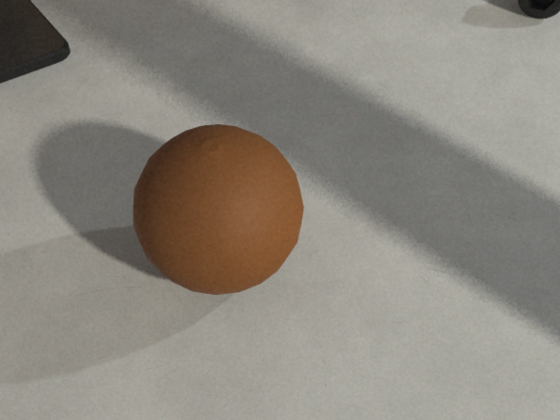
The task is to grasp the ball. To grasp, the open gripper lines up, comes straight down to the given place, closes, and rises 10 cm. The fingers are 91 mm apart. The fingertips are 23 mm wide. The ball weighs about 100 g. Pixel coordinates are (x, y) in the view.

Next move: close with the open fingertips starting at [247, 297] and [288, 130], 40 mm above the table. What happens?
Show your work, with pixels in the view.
Way in: clear.
The fingers overlap it by 27 mm from their tips.
Width at the pads: 63 mm
Once gripped, the pads press on it about 20° from head-on.
Weight: about 100 g
Center of mass: [219, 209], 21 mm horizontally from the middle of where it's gripped
The pads can hold that.
Answer: It's held firmly, and lifts cleanly.
